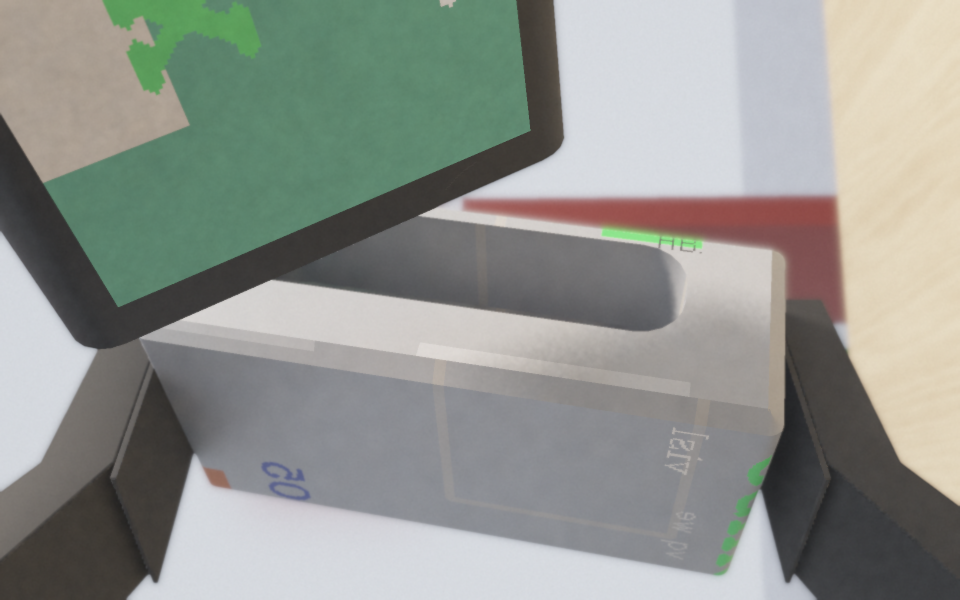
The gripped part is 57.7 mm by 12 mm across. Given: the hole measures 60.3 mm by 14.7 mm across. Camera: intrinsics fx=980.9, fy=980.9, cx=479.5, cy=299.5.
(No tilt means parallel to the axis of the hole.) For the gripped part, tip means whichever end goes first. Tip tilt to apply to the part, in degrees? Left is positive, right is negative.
+5°
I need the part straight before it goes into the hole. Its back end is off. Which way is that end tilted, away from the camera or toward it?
Away from the camera.
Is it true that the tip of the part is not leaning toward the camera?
No
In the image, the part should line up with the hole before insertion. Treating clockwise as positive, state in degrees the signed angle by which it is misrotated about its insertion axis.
-39°
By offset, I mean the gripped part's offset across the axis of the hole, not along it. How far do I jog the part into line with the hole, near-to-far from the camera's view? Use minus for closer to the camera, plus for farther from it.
+7.7 mm
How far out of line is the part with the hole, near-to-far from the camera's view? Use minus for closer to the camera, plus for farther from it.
-7.7 mm
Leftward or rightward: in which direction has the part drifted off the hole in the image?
Leftward
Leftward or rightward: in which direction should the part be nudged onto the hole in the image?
Rightward
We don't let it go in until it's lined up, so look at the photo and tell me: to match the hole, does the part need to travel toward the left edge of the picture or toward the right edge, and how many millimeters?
Toward the right edge, 14.1 mm
